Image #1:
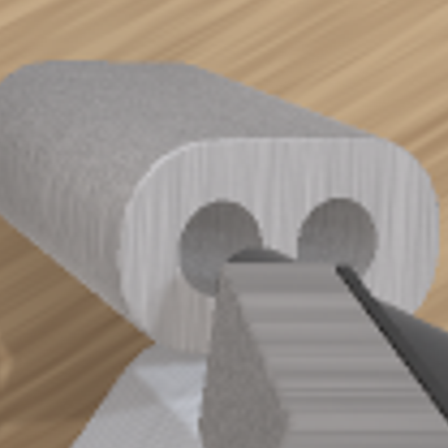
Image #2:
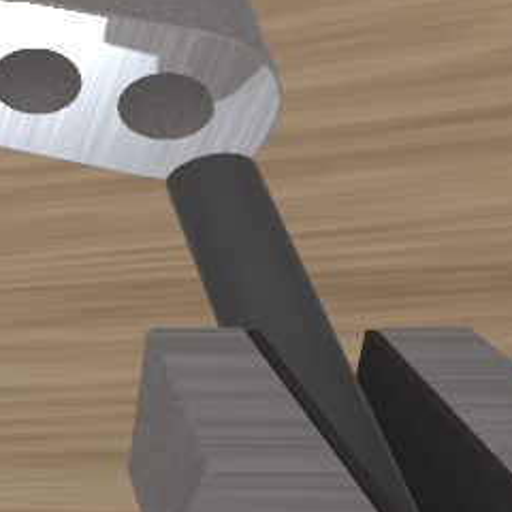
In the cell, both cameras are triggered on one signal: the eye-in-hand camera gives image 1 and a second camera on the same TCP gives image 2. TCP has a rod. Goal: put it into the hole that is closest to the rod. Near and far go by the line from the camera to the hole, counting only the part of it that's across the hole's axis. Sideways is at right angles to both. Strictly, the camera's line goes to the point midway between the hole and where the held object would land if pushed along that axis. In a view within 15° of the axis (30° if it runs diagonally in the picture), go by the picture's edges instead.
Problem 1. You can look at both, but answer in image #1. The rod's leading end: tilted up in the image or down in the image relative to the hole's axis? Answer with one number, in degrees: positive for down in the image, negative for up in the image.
2
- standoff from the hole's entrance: 0.0114 m
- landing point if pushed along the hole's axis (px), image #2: [194, 110]
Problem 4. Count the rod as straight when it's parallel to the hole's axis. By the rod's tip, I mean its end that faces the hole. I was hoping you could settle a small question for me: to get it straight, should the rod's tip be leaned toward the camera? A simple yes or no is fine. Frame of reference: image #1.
Yes
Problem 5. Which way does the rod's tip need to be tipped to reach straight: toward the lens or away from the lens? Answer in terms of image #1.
Toward the lens, by 17°.
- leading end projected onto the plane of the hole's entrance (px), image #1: [195, 253]
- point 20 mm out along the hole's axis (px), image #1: [352, 330]
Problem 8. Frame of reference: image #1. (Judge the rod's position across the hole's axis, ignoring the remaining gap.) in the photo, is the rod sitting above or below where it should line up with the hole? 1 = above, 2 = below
2
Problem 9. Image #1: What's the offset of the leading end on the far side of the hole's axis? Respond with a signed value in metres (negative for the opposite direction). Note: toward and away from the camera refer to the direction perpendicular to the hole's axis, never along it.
-0.0027
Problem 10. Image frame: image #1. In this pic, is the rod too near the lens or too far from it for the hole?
Too near
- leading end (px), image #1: [262, 297]
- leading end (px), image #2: [211, 177]
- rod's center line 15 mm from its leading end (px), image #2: [264, 305]
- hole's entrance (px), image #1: [220, 248]
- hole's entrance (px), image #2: [165, 107]
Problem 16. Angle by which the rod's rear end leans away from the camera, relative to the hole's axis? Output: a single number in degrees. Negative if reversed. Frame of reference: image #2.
15
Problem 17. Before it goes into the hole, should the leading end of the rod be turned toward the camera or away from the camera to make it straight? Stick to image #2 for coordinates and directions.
away
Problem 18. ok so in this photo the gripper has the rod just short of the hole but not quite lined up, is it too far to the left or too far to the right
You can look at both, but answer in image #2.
too far to the right
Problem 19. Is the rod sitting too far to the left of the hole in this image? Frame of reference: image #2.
No
